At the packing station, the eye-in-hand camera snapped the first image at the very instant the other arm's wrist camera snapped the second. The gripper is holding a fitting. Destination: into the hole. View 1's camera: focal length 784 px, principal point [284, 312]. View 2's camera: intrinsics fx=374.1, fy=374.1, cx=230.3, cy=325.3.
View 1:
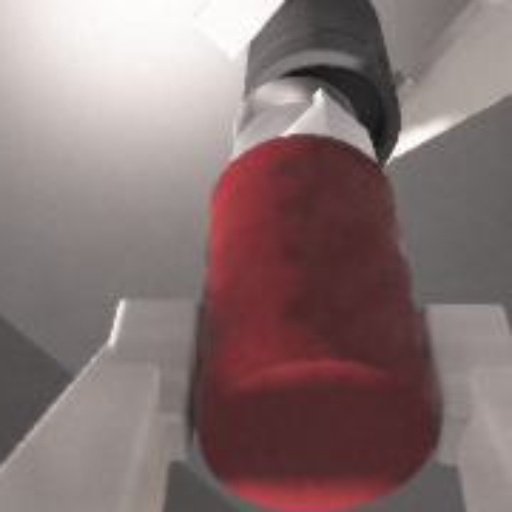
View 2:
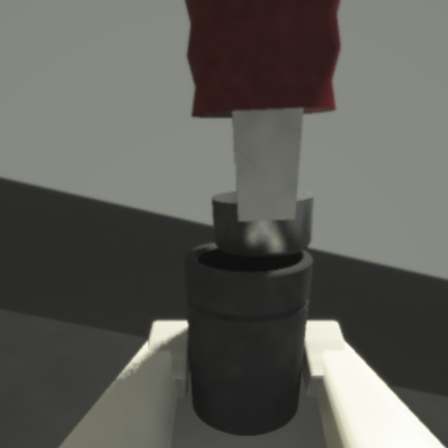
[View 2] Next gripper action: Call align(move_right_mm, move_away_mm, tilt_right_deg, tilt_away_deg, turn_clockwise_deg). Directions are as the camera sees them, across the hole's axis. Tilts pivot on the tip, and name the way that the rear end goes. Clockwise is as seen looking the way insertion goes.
align(-3.0, -3.0, 2, 0, 0)
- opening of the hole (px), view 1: [320, 128]
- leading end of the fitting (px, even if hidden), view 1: [295, 132]
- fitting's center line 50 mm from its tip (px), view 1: [310, 334]
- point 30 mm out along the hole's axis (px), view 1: [326, 227]
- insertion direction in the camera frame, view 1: [0.01, -0.65, 0.76]
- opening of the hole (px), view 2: [248, 254]
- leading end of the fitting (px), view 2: [262, 243]
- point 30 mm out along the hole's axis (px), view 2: [251, 92]
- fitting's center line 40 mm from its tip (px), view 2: [262, 14]
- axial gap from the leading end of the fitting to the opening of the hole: 2 mm
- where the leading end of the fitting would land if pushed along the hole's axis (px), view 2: [262, 251]
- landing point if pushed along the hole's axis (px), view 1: [295, 127]
